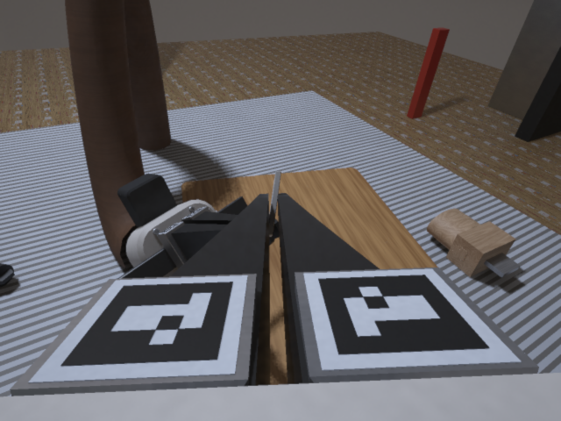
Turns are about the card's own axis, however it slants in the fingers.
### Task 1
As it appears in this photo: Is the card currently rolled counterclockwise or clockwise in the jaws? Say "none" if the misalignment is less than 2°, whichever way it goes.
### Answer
clockwise
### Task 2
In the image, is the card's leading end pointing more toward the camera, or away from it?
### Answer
away
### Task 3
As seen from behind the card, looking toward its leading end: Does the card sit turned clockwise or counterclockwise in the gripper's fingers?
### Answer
clockwise
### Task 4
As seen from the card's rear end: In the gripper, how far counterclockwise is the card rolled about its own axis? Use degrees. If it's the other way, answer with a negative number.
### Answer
-9
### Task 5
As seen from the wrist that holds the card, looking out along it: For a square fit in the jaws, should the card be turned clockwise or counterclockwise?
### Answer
counterclockwise
